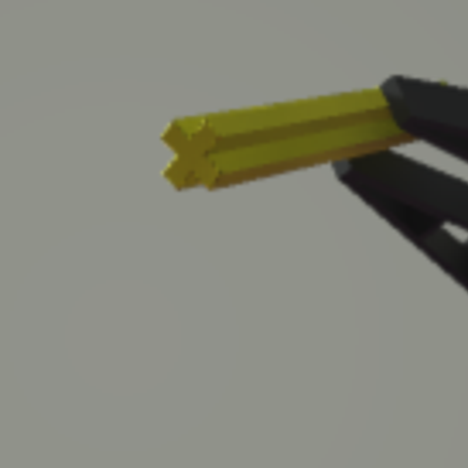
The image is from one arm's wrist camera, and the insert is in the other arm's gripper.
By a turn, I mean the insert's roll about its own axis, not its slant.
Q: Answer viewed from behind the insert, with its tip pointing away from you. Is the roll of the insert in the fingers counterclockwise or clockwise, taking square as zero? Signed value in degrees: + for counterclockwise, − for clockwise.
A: -7.9
